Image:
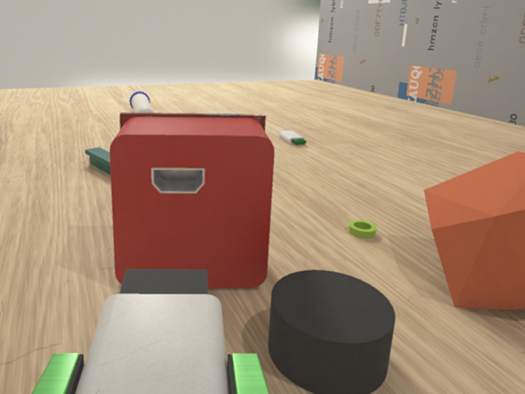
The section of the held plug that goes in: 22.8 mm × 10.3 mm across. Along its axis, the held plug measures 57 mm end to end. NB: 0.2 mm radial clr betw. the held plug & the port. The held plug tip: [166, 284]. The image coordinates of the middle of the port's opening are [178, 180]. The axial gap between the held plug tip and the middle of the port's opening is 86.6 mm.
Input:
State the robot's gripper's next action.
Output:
It's lined up and straight, so guide it straight in.
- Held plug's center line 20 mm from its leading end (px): [161, 332]
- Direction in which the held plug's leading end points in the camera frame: [-0.01, -0.27, 0.96]
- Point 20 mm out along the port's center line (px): [176, 196]
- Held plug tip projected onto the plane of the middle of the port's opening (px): [177, 180]
